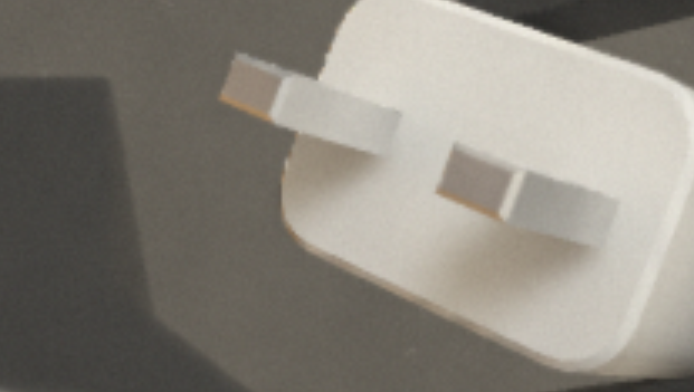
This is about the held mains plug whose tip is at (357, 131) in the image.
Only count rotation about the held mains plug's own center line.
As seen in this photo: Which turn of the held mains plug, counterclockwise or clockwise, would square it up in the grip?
Counterclockwise
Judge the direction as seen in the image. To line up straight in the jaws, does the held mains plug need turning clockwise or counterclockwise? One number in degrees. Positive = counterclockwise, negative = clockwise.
28
